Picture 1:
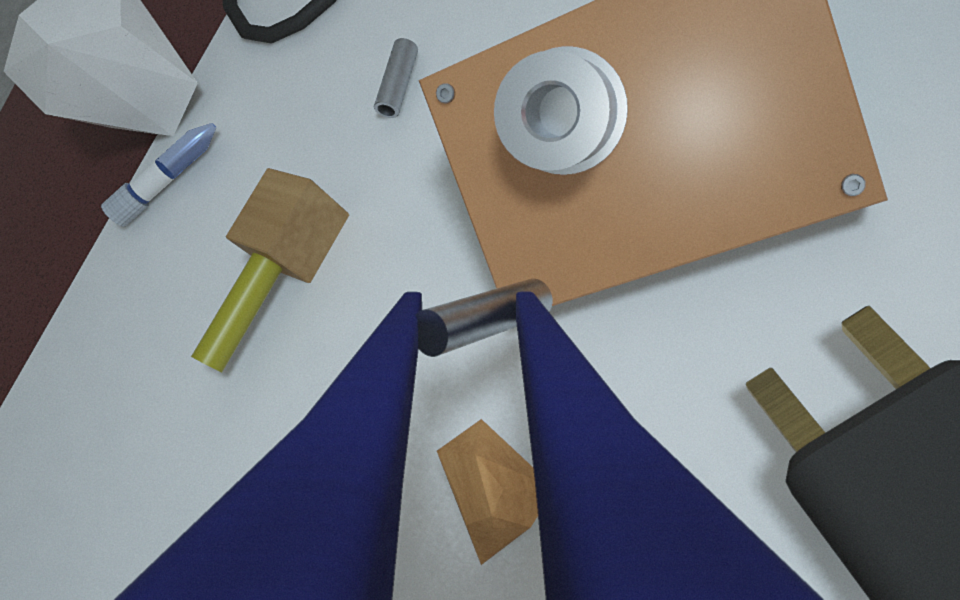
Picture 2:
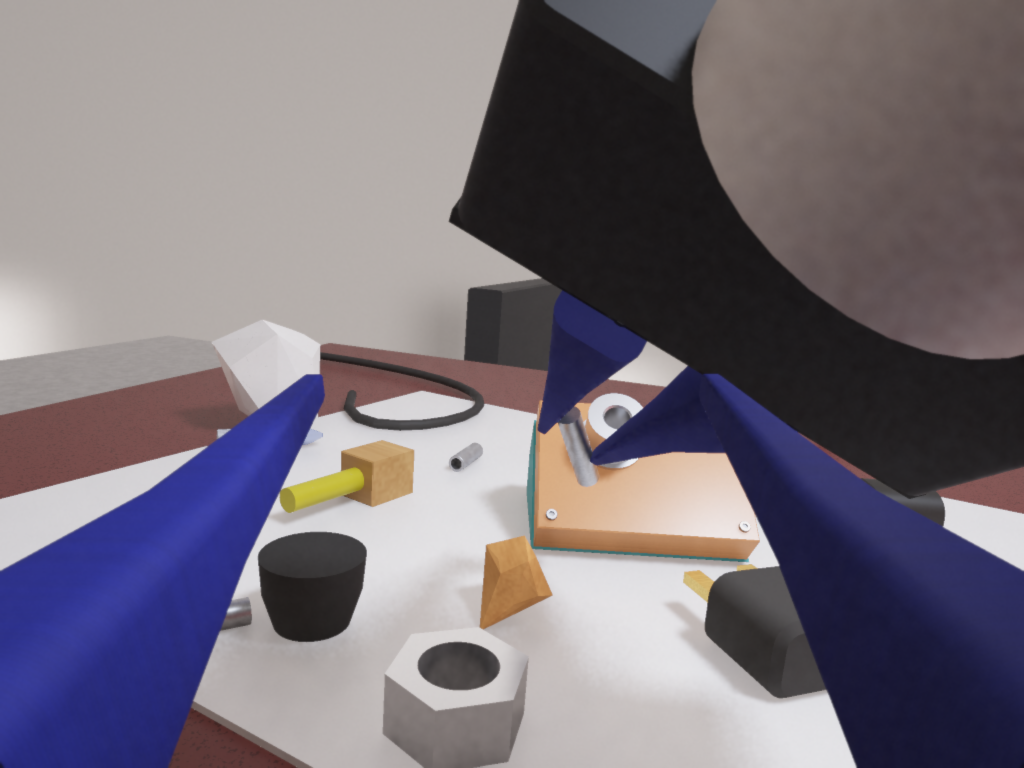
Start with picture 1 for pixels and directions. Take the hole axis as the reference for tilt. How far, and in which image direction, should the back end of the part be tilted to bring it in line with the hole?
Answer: 21° to the right
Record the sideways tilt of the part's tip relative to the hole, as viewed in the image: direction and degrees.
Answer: Right, 21°
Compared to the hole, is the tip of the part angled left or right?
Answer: Right.
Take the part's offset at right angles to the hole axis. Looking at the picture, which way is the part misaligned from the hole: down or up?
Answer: Down
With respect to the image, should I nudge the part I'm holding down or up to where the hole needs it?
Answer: up
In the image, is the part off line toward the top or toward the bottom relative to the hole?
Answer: Toward the bottom
